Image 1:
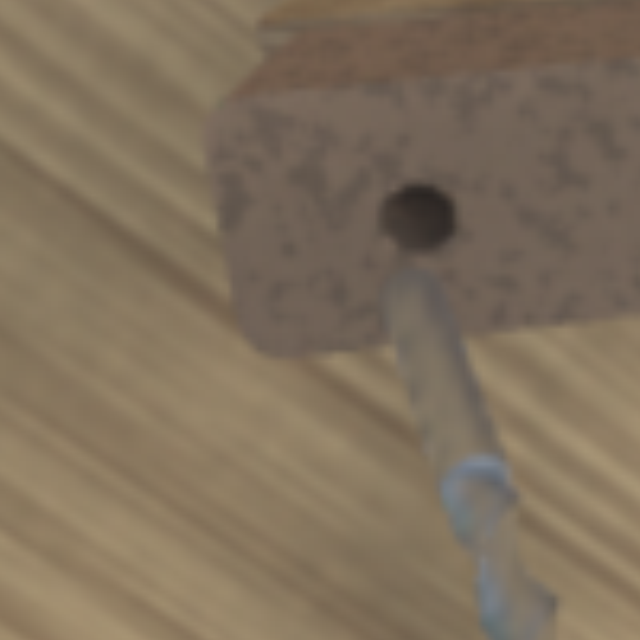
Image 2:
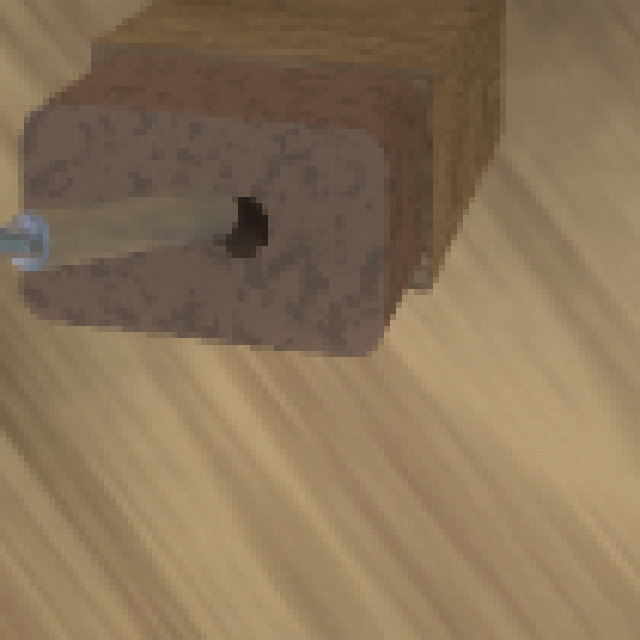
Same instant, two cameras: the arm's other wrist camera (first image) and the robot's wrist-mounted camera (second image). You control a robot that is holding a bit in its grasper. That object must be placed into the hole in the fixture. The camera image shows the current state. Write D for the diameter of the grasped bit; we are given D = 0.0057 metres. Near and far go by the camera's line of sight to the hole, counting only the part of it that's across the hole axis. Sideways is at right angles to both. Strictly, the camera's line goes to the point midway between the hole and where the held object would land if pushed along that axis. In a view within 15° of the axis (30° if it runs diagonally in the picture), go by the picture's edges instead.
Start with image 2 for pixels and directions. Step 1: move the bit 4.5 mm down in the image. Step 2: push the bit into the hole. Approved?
No. Tilt the bit's rear end 19° right and 11° down in the image, pivoting on its leading end. Then make that move, and push it straight in.
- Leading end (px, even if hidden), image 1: (410, 291)
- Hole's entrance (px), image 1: (418, 219)
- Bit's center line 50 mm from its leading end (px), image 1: (520, 611)
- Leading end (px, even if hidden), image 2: (220, 211)
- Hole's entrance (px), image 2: (240, 226)
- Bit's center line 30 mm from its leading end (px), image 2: (49, 238)
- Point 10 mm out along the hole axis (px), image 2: (215, 256)
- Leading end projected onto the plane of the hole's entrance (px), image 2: (240, 189)
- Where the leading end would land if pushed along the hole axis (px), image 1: (427, 261)
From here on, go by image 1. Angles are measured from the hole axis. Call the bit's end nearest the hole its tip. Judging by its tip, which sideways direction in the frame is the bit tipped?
Left
